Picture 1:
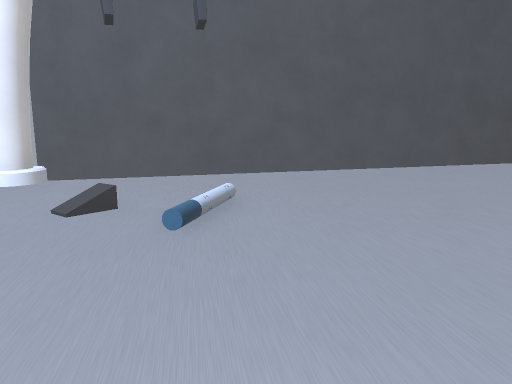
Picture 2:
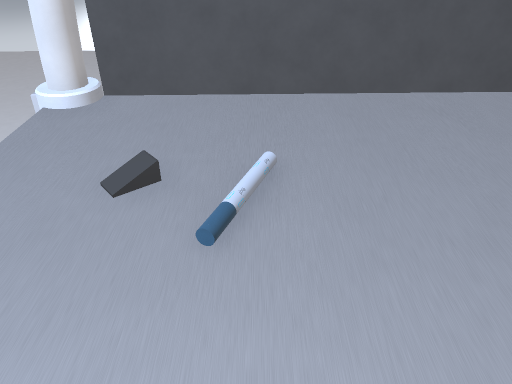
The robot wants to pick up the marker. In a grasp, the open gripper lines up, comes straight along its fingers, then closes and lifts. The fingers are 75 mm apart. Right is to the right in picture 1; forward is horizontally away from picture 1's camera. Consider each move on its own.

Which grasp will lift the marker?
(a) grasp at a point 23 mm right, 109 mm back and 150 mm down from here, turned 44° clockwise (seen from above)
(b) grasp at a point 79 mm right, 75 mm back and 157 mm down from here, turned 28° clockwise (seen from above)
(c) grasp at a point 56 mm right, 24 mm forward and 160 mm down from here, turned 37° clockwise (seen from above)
(c)

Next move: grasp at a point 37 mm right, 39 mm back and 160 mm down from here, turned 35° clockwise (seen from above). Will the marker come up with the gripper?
Yes.

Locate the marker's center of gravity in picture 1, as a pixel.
(204, 202)

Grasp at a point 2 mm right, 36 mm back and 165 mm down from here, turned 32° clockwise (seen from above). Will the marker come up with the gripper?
No

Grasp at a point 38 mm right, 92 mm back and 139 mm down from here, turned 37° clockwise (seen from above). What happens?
The fingers miss it, and close on air.

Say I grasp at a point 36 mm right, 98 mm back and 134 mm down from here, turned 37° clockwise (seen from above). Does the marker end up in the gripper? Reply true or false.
false

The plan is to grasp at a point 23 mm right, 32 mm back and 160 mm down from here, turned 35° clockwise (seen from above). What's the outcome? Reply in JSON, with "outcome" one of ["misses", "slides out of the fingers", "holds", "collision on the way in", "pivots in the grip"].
{"outcome": "holds"}

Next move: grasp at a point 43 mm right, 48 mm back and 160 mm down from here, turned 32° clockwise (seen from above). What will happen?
It's held firmly, and lifts cleanly.
